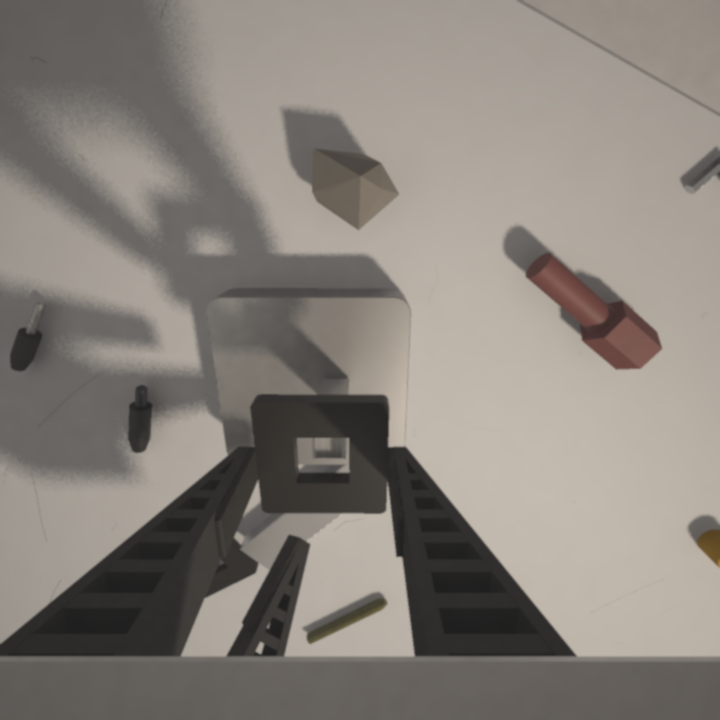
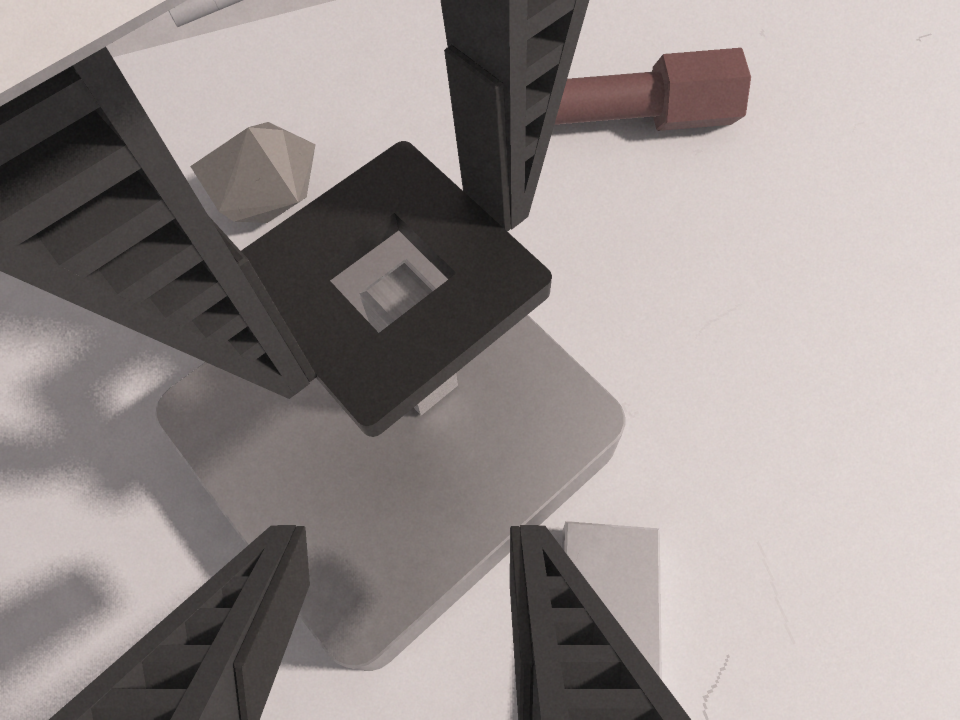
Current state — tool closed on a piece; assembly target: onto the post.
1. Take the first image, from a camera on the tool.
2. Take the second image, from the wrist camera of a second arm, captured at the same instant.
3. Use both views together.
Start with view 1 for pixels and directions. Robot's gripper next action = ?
It's lined up and straight, so slide it straight on.

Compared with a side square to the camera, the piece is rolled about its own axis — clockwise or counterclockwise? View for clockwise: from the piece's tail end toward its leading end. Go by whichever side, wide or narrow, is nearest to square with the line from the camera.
counterclockwise
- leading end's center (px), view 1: [323, 451]
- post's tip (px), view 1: [328, 446]
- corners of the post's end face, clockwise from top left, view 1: [314, 435], [341, 435], [342, 458], [315, 458]
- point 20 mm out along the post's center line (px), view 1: [323, 484]
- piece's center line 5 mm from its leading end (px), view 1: [322, 459]
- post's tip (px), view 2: [400, 292]
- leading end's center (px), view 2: [391, 286]
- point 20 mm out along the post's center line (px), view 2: [385, 233]
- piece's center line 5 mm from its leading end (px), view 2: [387, 273]
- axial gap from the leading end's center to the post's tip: 3 mm
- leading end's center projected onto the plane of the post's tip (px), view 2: [393, 295]
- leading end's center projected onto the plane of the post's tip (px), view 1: [324, 445]
